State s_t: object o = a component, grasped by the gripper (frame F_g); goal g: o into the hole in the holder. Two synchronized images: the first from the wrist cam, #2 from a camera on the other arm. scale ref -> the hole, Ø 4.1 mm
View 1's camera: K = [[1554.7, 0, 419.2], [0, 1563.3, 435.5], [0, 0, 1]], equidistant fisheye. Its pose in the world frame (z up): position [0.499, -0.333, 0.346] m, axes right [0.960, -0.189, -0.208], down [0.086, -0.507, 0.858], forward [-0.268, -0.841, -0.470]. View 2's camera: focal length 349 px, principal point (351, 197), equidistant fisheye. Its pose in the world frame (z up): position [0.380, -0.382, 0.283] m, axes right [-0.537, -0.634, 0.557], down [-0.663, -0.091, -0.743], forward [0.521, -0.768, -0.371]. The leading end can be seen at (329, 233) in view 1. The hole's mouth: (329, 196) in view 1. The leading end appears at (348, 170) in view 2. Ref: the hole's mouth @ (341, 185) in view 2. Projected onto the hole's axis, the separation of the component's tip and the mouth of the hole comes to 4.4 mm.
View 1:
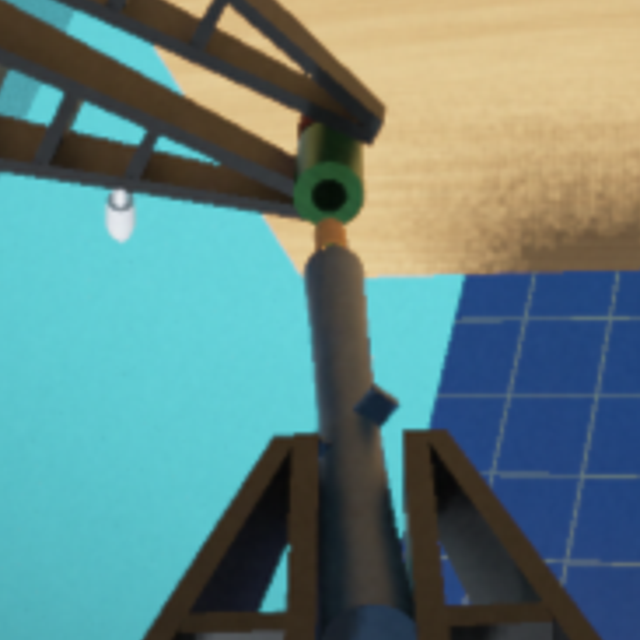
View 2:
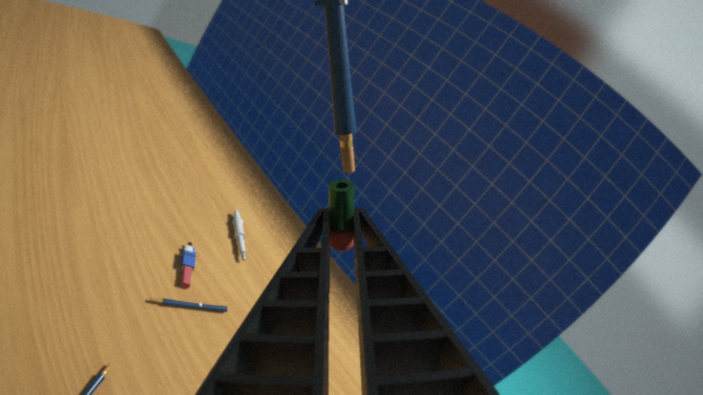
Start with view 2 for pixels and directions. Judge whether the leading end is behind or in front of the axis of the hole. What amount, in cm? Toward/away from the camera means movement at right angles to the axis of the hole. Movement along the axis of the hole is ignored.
Behind, 0.13 cm

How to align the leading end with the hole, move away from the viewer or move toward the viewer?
Toward

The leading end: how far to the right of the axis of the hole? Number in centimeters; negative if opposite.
0.23

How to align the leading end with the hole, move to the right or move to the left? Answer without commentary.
Left

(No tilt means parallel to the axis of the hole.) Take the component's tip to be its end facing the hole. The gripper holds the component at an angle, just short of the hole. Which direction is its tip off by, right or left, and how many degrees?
Right, 5.3 degrees

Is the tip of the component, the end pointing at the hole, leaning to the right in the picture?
Yes
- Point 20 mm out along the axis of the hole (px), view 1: (328, 272)
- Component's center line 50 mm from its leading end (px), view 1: (349, 435)
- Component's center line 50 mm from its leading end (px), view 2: (333, 3)
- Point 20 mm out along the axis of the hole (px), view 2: (341, 123)
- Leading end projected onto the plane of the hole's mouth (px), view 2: (348, 183)
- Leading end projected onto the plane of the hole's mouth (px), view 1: (329, 217)

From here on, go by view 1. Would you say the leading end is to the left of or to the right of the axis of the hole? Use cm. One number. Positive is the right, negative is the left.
0.01

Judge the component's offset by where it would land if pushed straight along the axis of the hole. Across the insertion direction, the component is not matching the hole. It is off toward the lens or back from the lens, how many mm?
Back from the lens, 2.7 mm.

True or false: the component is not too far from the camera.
False
